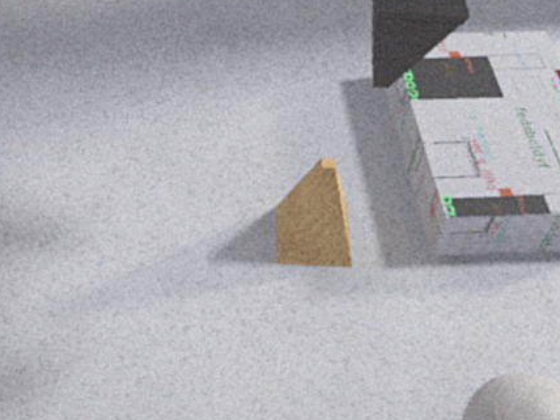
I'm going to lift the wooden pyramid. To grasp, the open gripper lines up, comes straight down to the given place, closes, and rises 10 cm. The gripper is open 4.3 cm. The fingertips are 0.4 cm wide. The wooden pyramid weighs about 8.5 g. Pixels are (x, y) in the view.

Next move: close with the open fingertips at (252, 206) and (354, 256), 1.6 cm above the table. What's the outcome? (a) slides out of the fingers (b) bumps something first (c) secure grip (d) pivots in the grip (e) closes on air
a
